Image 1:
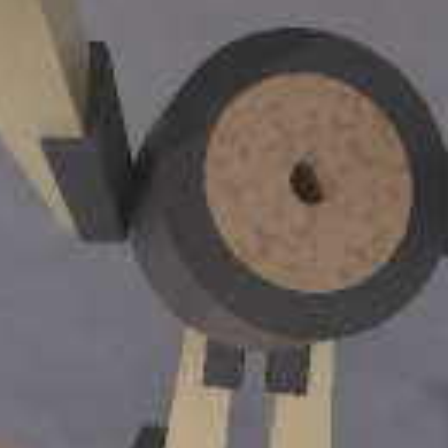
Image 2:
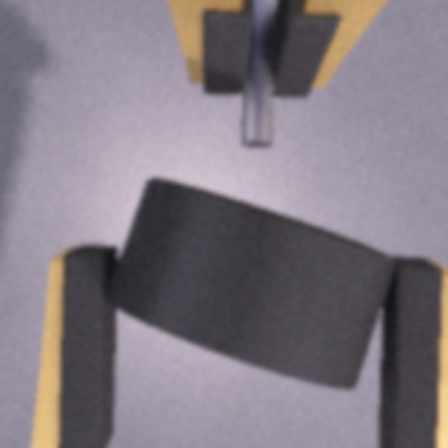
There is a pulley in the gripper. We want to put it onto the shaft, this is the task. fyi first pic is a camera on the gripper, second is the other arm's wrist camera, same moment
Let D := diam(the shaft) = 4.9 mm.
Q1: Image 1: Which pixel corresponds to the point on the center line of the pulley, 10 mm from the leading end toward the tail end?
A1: (284, 199)

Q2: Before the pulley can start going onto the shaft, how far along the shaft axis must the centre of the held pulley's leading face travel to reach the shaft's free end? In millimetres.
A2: 11.3 mm

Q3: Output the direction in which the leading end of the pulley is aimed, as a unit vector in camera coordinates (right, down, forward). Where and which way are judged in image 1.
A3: [-0.27, 0.08, 0.96]

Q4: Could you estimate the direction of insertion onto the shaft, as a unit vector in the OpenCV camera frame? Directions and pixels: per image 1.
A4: [0.02, -0.03, 1.00]

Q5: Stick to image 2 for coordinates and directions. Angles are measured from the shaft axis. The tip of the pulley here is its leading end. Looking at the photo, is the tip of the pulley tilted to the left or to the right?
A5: To the right.

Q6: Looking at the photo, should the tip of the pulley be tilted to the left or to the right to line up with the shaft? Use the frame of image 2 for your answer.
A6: To the left.

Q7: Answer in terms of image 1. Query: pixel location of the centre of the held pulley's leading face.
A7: (260, 215)

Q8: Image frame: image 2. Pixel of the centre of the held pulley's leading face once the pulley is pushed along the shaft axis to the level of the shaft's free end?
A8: (271, 147)

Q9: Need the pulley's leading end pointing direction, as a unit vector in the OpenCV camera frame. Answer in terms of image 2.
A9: [0.32, -0.94, 0.08]

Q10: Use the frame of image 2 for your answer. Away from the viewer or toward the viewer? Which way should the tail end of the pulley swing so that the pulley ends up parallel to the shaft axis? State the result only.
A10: toward

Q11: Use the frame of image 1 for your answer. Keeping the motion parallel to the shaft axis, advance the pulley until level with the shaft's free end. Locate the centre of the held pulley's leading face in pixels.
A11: (257, 222)

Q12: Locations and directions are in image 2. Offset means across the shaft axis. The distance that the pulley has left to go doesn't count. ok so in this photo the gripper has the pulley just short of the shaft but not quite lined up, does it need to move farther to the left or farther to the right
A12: farther to the left

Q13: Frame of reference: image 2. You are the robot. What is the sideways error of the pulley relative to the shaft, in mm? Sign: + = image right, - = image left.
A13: +2.3 mm

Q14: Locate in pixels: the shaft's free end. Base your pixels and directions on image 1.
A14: (271, 234)

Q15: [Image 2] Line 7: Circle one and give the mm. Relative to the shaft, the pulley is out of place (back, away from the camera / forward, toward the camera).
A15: Back, away from the camera, 1.9 mm

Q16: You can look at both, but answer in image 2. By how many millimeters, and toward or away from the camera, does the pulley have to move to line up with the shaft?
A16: 1.9 mm toward the camera.

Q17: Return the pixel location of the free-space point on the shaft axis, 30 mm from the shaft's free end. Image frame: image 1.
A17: (283, 215)

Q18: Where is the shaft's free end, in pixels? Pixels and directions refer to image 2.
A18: (256, 144)

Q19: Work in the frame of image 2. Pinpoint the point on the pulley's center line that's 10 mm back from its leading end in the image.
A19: (249, 278)

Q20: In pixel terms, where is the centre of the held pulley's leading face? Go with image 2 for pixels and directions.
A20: (269, 217)

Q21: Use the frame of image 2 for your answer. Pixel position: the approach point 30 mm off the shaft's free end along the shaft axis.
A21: (251, 338)

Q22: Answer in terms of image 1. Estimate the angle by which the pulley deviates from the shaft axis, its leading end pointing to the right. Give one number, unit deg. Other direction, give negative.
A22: -17

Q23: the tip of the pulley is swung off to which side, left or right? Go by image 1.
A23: left
